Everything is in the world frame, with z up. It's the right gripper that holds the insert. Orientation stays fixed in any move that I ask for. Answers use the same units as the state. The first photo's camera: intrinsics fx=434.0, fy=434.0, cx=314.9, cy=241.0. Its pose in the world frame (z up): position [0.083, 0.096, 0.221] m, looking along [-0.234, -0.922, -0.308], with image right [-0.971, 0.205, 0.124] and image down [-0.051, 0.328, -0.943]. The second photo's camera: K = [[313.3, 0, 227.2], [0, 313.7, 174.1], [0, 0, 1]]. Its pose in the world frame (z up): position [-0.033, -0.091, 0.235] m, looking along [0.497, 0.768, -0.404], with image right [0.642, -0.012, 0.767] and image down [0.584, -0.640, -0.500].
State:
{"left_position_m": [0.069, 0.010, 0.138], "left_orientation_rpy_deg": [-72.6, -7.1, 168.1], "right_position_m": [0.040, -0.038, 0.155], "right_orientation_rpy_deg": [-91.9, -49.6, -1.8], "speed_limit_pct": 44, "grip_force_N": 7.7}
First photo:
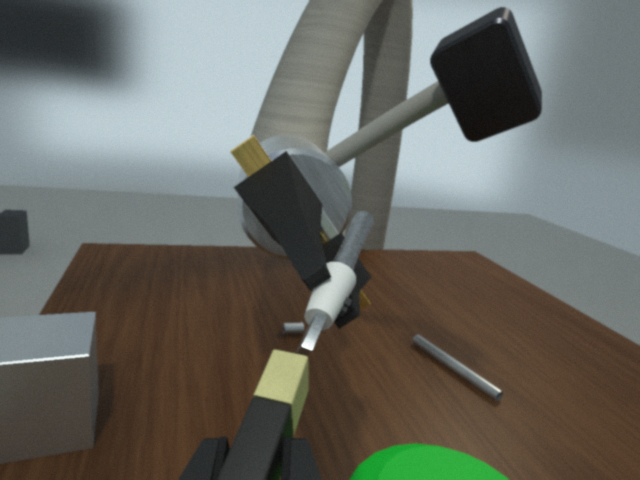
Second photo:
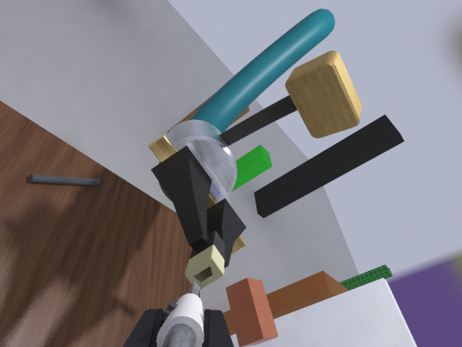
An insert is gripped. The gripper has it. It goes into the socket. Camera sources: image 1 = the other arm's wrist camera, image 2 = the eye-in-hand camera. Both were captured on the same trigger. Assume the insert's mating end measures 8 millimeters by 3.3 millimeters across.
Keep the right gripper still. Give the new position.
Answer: [0.040, -0.038, 0.155]
